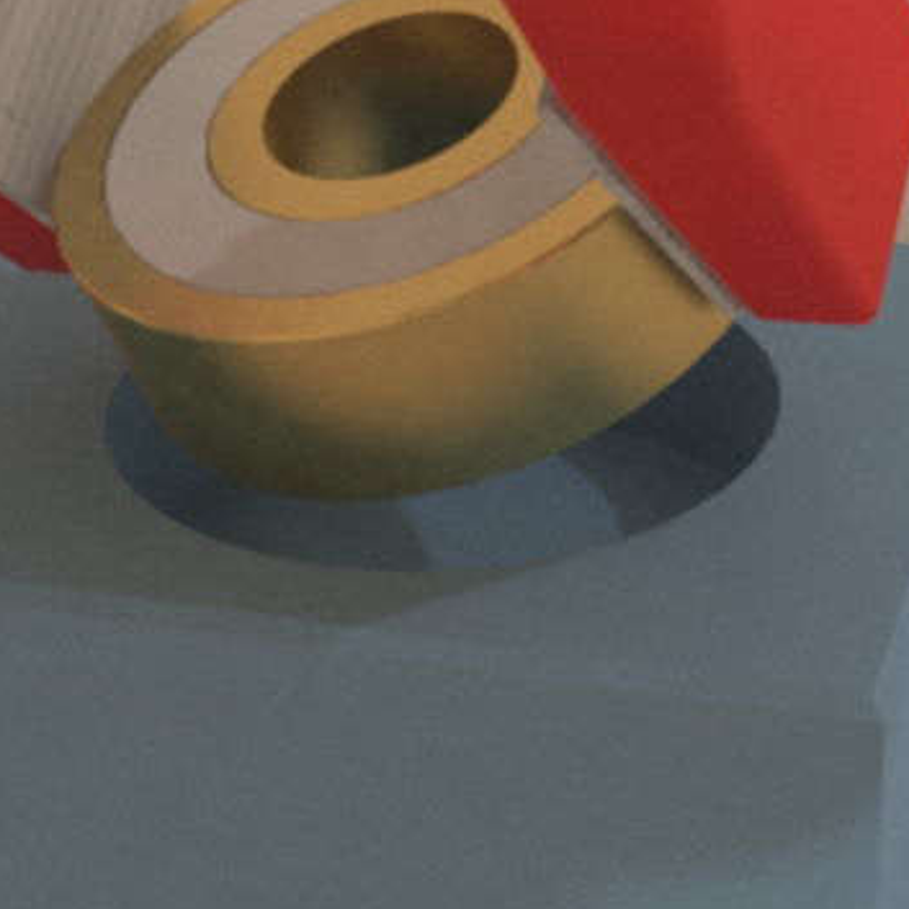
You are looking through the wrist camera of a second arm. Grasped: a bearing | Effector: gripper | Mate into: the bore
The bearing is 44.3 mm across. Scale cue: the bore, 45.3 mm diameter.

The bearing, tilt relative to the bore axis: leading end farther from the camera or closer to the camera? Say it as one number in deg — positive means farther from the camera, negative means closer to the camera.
14
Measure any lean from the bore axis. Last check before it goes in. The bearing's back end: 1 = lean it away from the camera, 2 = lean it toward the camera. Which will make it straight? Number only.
1
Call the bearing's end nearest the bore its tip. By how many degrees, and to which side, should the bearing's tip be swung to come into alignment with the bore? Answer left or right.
17 degrees, left
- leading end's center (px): [461, 253]
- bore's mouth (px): [450, 394]
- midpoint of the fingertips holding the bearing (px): [456, 159]
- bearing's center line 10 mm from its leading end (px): [411, 139]
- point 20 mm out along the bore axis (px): [439, 124]
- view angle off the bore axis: 62 degrees
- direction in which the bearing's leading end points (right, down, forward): [0.19, 0.73, 0.65]
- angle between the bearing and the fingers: 23 degrees
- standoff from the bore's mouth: 11 mm
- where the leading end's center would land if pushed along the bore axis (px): [467, 396]
